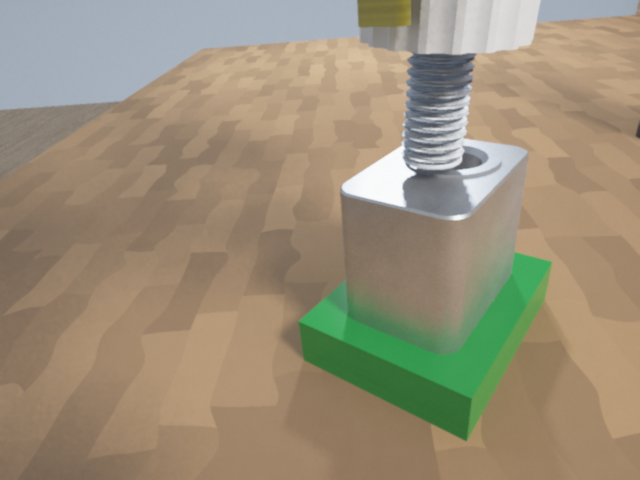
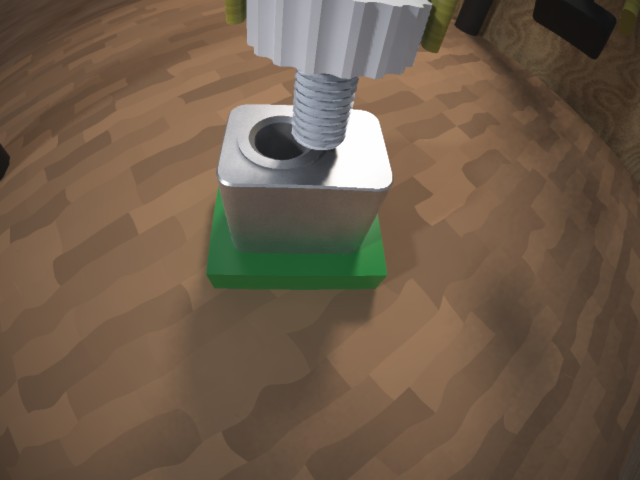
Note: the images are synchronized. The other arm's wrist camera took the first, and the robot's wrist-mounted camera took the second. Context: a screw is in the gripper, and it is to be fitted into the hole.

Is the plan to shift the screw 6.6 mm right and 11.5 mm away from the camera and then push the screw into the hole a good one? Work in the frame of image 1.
No. Swing the screw's top 3° left, pivoting on its bottom. Then make that move, and push it straight in.

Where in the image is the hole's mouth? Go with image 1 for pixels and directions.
[451, 156]

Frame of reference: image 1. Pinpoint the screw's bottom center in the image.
[431, 159]

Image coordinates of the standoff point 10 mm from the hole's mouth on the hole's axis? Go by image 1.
[453, 128]

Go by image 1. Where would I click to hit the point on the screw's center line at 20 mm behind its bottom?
[437, 97]

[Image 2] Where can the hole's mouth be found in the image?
[281, 136]

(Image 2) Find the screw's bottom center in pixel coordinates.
[318, 133]

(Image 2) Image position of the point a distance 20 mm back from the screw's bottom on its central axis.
[325, 86]

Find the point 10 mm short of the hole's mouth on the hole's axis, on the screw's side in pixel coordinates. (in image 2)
[282, 115]

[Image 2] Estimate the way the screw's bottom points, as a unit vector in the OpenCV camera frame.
[-0.11, 0.51, 0.85]

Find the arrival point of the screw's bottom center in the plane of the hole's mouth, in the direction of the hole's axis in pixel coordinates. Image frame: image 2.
[317, 140]

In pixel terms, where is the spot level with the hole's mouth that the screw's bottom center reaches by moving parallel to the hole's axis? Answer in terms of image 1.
[430, 169]

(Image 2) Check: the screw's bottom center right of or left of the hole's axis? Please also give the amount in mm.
13.2 mm right

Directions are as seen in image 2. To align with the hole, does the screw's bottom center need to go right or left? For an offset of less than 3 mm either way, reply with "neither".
Left

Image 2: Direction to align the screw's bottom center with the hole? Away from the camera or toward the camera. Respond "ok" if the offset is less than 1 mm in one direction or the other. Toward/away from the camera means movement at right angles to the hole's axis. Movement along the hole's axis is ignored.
ok
